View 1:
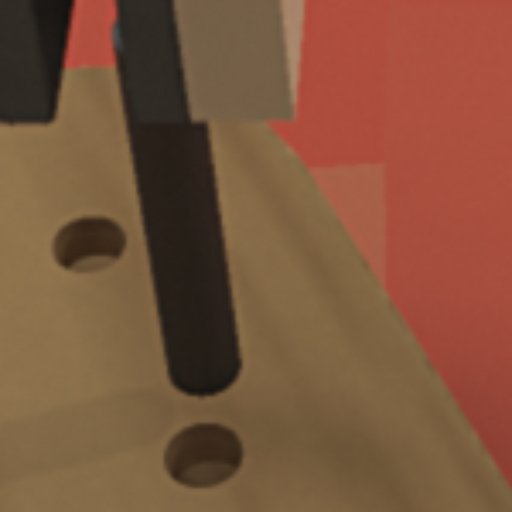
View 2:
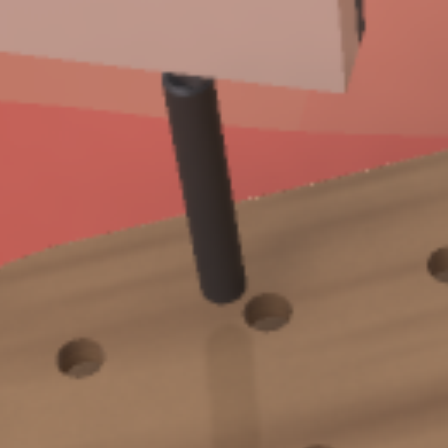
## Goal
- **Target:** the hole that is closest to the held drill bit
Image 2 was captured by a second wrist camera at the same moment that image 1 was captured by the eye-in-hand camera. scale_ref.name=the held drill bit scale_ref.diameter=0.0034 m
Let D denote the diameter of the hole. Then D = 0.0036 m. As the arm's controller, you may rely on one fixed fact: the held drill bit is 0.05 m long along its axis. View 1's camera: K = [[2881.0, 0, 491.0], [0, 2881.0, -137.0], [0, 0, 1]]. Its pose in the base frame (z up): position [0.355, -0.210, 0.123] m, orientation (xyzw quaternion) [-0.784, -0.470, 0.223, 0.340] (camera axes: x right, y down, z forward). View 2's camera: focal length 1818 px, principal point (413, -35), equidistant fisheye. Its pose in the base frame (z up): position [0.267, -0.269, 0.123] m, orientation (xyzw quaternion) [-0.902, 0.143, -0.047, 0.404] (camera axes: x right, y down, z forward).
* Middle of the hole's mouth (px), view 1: (203, 455)
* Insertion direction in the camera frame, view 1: [0.03, 0.74, 0.67]
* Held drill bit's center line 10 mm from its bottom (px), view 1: (183, 227)
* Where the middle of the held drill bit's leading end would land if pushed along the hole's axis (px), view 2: (227, 306)
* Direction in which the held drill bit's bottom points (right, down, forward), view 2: [0.03, 0.74, 0.67]
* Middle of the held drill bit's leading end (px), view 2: (224, 288)
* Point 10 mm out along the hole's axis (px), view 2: (254, 225)
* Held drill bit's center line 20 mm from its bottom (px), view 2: (191, 101)
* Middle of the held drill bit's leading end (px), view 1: (205, 371)
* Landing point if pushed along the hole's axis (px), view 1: (209, 399)
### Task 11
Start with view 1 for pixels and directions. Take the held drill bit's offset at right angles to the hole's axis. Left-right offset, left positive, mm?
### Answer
-0.7 mm
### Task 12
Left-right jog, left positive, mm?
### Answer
0.7 mm
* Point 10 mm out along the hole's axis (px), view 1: (181, 315)
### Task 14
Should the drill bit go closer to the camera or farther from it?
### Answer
Closer
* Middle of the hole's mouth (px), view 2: (267, 312)
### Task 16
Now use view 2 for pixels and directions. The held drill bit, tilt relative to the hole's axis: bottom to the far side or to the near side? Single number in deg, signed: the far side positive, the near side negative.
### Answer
0
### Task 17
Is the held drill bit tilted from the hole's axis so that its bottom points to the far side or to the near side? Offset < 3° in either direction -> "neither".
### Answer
neither
